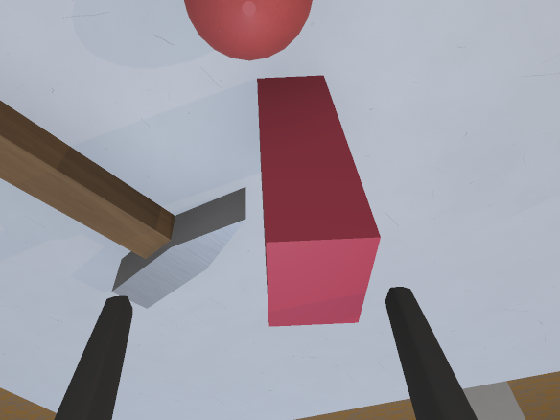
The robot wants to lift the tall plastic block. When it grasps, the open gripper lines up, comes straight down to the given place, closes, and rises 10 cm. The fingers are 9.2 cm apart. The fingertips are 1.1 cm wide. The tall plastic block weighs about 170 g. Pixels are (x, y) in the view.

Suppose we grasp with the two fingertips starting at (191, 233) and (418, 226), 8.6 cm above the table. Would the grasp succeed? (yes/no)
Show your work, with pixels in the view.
Way in: clear.
The fingers overlap it by 3.0 cm from their tips.
Width at the pads: 3.4 cm
Once gripped, the pads press on it head-on.
Weight: about 170 g
Center of mass: (300, 182), 0.3 cm horizontally from the middle of where it's gripped
The pads can hold that.
Answer: yes
